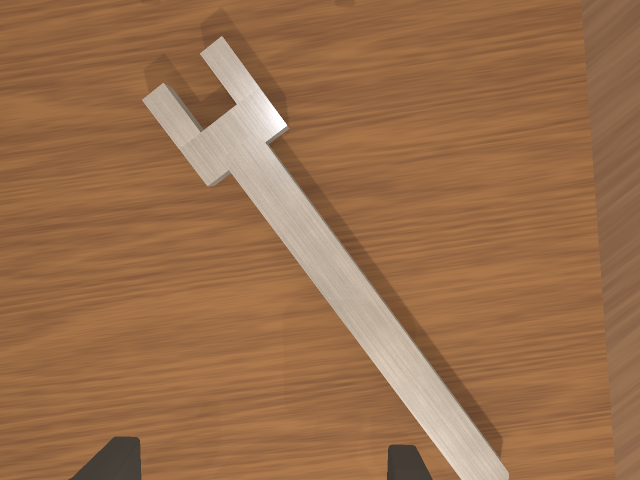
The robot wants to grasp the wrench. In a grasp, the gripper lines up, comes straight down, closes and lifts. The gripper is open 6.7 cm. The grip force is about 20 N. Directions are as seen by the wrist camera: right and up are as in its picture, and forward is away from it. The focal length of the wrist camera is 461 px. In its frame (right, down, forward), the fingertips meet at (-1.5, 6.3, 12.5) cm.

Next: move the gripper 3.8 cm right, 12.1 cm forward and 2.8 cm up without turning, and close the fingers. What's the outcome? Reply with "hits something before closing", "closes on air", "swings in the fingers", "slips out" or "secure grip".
swings in the fingers

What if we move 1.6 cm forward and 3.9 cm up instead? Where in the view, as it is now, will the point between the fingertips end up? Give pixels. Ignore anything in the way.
(270, 318)

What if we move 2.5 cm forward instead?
(273, 433)
